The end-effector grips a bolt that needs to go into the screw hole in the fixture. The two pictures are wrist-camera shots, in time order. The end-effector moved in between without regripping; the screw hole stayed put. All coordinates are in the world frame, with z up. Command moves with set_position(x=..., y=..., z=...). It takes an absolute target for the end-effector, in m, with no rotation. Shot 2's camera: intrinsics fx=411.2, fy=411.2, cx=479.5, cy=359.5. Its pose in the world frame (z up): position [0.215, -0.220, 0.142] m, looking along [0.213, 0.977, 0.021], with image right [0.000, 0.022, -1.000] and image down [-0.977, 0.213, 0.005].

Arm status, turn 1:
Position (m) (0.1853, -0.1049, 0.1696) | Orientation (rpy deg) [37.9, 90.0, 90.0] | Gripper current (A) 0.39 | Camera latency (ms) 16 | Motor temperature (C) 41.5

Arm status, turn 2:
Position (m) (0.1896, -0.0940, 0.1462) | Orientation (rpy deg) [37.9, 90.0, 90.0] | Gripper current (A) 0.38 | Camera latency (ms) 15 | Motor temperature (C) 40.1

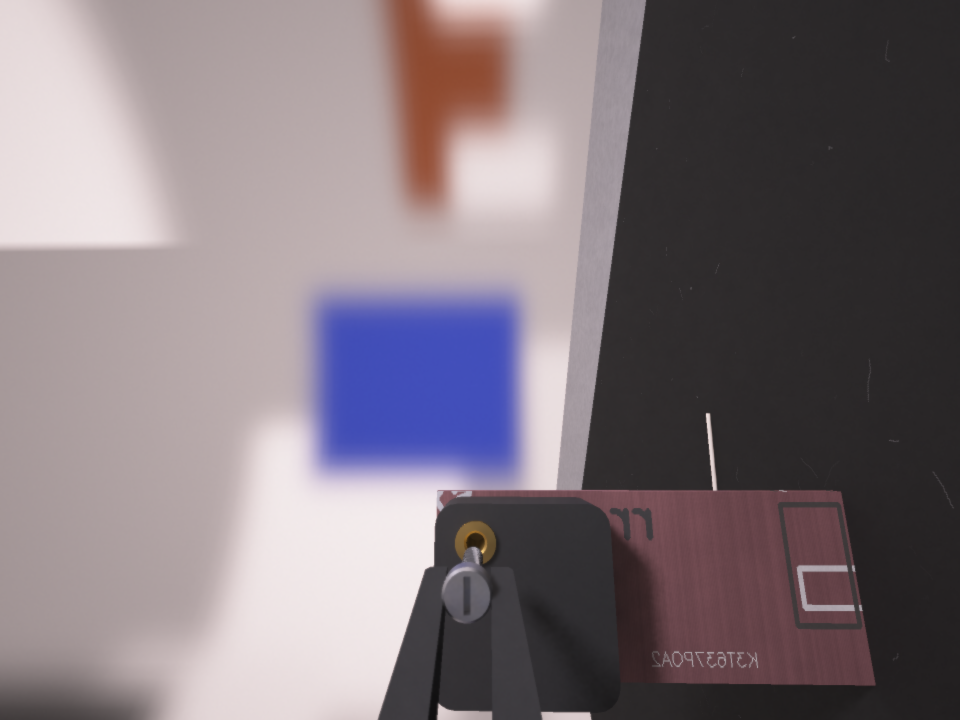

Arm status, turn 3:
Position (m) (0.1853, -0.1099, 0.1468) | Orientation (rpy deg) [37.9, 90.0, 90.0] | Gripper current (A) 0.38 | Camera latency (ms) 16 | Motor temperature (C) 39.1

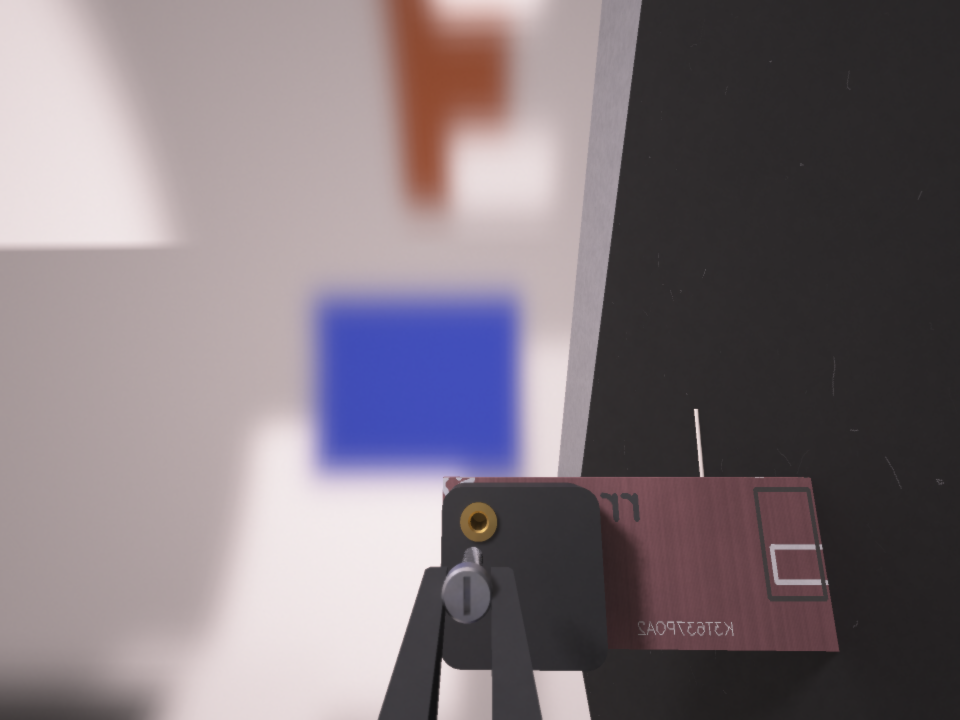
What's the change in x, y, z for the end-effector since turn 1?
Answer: (0.0000, -0.0050, -0.0228)
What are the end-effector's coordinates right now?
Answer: (0.1853, -0.1099, 0.1468)
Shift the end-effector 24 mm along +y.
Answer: set_position(x=0.1853, y=-0.0859, z=0.1468)
